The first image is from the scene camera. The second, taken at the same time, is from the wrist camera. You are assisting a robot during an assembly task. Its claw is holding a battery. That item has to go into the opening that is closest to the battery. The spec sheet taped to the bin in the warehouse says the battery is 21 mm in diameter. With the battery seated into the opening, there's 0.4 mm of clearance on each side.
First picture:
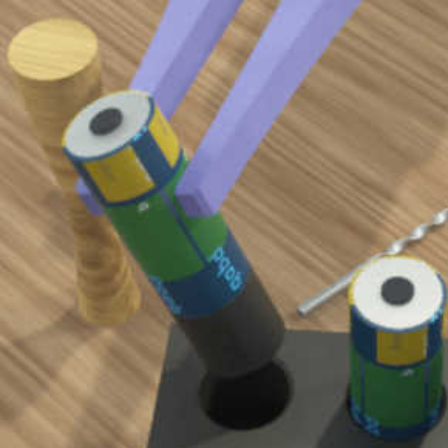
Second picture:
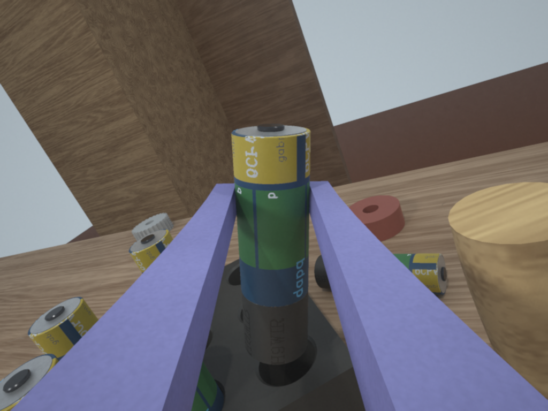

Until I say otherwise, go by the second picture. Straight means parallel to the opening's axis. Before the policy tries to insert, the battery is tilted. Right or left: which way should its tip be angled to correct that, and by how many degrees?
Right, 20 degrees

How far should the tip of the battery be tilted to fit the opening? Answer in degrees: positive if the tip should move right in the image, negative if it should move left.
+20°

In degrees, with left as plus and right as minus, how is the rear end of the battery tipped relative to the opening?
-20°

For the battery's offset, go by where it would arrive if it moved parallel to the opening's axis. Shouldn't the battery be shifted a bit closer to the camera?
No

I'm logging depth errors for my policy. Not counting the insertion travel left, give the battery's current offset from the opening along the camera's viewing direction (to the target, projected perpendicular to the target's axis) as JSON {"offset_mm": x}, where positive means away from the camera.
{"offset_mm": -5}

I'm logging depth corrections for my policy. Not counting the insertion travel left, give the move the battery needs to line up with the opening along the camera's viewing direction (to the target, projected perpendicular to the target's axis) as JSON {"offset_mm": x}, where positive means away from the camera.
{"offset_mm": 5}
